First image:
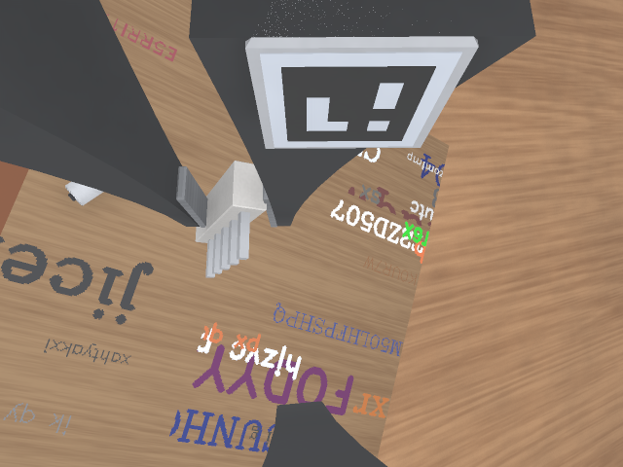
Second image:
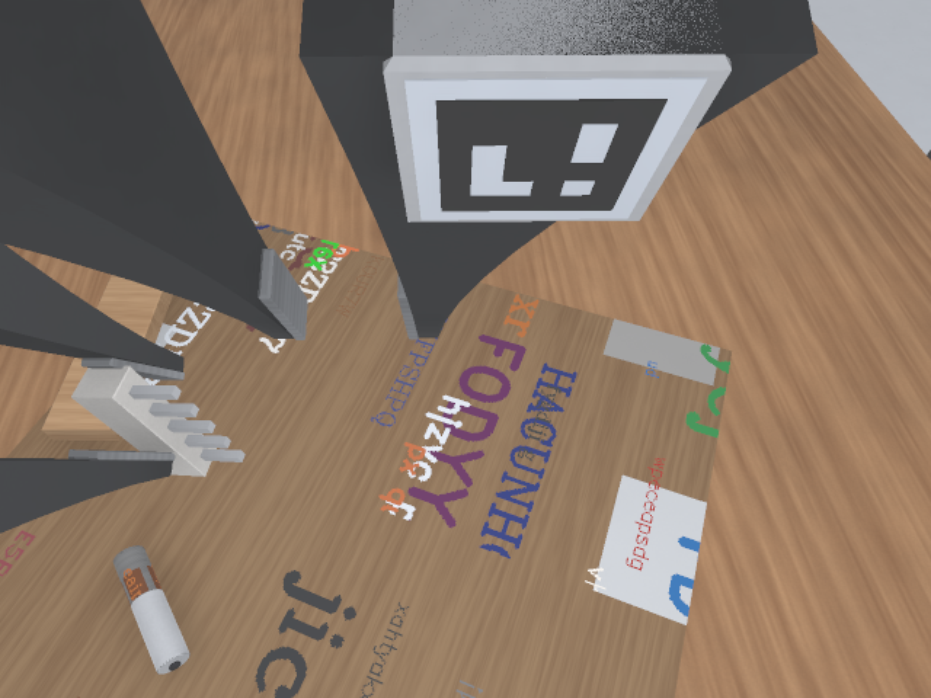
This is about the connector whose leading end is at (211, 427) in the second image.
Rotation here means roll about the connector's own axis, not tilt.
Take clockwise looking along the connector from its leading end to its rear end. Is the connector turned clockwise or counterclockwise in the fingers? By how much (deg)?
27° clockwise

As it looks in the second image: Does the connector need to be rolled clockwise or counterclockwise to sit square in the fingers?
Counterclockwise
